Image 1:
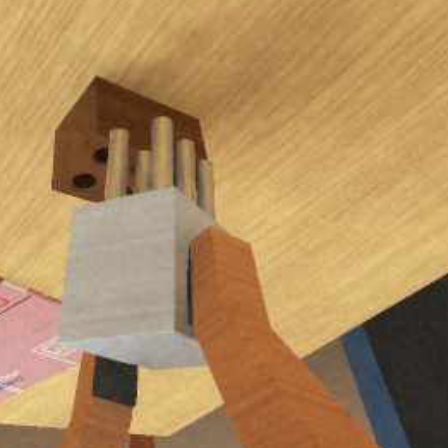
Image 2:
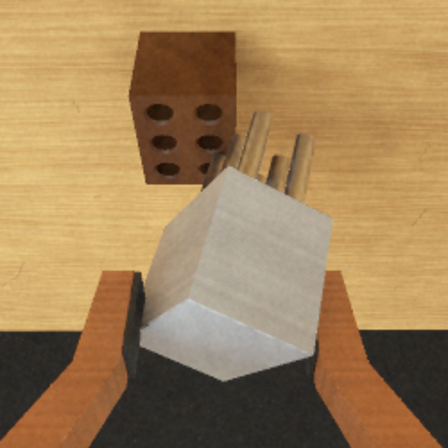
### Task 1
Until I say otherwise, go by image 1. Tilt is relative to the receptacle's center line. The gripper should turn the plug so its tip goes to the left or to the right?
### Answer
So the tip goes to the left.
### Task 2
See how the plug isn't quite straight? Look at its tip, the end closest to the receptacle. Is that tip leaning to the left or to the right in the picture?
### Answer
Right
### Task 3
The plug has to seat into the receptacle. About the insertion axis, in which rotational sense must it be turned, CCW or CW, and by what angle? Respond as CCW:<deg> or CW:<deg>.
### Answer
CCW:27
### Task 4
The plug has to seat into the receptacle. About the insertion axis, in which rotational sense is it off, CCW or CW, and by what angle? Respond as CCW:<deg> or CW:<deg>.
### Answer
CW:27
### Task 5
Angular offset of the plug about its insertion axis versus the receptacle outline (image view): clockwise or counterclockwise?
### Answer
clockwise
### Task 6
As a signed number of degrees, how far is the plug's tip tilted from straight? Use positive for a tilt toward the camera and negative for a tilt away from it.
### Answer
+12°
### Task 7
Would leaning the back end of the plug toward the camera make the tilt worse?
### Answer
No
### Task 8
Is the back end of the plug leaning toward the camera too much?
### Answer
No
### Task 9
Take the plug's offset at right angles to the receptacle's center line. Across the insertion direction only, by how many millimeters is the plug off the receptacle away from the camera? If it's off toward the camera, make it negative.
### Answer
-16.8 mm
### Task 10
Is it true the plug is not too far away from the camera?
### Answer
Yes
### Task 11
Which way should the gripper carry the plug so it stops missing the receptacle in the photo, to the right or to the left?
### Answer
It should carry it to the left.
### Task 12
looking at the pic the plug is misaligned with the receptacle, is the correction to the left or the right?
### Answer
to the left
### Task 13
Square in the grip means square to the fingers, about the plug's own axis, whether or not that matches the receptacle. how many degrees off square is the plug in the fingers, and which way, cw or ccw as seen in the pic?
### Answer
26° cw
